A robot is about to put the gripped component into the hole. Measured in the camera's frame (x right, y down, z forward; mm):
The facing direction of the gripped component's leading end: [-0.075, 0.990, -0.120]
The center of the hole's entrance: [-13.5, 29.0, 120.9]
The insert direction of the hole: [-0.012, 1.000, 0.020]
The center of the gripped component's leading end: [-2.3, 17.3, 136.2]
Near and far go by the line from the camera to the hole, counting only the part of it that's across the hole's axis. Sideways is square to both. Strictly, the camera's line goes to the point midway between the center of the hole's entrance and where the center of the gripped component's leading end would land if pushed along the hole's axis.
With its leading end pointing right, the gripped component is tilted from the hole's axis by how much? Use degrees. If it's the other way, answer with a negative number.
-4
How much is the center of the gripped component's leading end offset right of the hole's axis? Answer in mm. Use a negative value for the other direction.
11.9
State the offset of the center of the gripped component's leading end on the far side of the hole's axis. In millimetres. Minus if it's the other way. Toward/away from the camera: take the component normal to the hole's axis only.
14.8
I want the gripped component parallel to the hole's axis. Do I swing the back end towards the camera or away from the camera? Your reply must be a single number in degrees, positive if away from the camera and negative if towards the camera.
-8
